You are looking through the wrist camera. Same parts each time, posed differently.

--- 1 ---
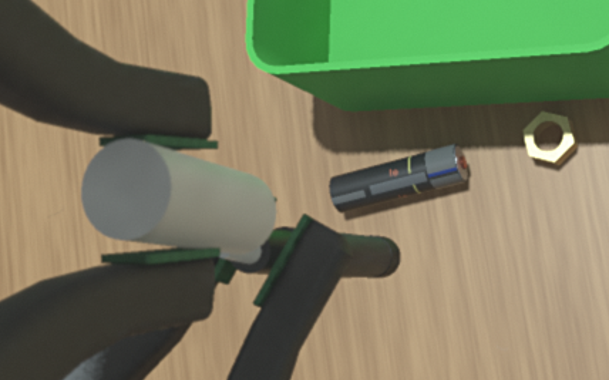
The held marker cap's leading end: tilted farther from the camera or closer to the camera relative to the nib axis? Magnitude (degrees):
closer, 1°
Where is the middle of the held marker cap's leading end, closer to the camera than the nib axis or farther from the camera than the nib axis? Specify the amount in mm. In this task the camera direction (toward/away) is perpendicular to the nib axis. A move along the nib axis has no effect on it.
closer, 4.3 mm
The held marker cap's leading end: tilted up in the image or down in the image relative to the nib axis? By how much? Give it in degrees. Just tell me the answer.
down, 2°

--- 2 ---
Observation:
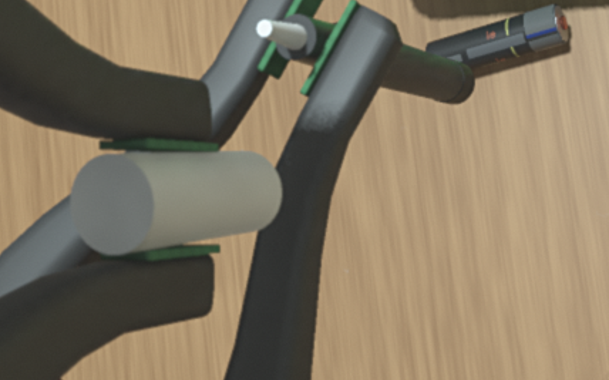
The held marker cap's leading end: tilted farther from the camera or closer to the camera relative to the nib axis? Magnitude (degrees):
0°
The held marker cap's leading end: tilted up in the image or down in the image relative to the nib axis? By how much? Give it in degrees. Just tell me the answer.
up, 2°

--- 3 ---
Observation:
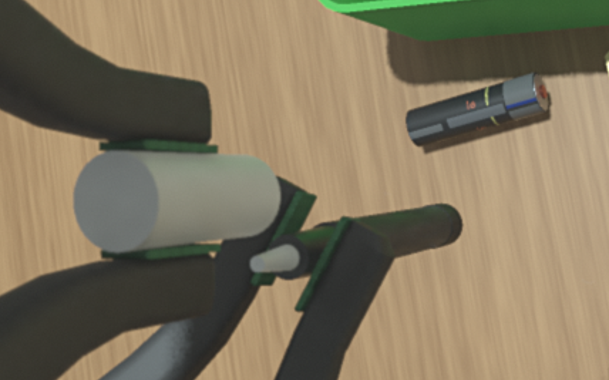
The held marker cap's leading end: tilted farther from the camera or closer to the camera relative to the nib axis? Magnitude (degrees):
farther, 1°
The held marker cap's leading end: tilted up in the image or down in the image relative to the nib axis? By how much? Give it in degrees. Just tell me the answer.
down, 1°

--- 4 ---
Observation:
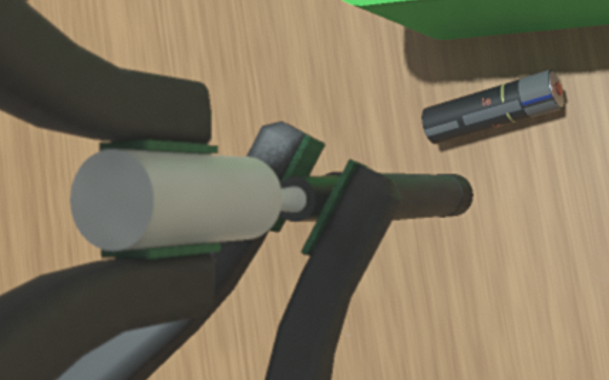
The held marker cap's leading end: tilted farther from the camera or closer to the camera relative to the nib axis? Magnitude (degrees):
0°
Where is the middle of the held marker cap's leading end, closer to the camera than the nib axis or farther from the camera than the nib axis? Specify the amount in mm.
farther, 0.1 mm
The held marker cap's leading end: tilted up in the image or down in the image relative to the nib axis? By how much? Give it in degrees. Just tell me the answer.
0°

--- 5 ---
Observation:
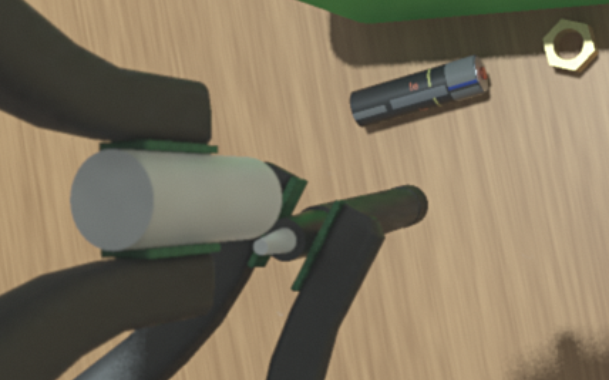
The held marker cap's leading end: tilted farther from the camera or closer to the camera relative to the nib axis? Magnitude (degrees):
closer, 5°
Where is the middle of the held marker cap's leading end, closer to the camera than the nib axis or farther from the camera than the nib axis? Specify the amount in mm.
closer, 4.0 mm
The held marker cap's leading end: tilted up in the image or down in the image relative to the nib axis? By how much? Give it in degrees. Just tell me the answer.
down, 4°

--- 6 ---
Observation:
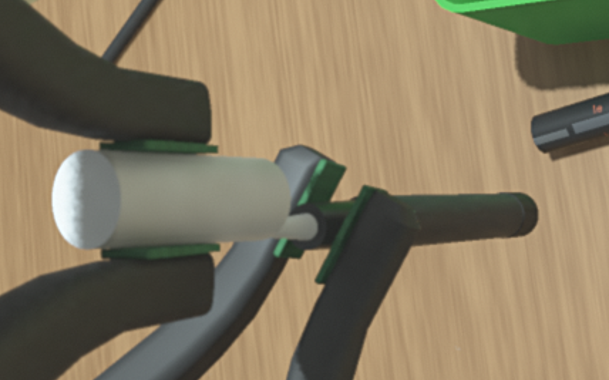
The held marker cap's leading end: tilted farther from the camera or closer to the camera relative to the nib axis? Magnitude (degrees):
closer, 2°
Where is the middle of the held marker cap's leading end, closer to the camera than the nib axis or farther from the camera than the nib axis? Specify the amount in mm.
farther, 0.4 mm
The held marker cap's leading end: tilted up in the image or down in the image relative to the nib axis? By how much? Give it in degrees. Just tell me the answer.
down, 1°

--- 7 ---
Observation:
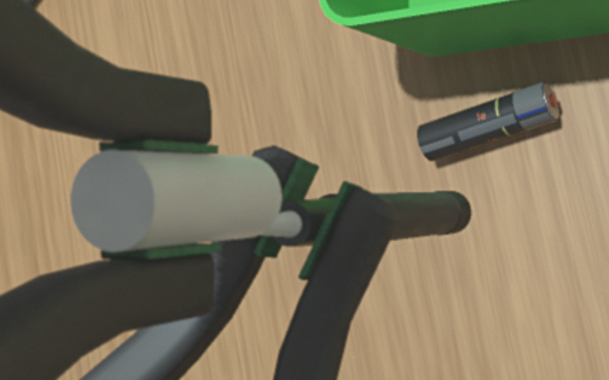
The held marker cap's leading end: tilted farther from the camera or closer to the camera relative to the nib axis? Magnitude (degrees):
0°
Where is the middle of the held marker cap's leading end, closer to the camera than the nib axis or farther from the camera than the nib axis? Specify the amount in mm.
farther, 0.3 mm
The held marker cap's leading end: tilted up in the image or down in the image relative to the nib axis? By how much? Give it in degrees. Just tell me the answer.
0°

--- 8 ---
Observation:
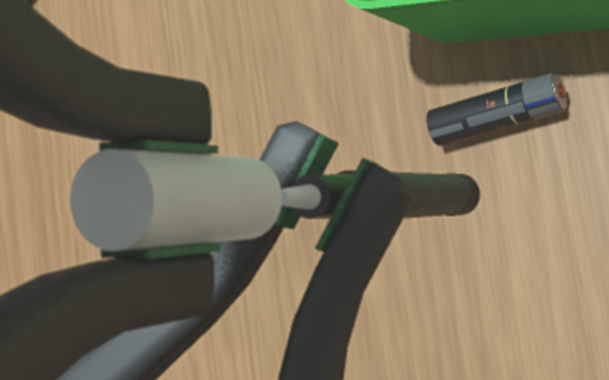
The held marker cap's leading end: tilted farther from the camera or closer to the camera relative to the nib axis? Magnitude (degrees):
0°
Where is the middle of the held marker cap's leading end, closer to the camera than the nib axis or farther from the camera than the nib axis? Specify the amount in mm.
0.0 mm
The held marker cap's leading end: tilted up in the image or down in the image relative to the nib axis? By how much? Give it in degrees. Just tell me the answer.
0°
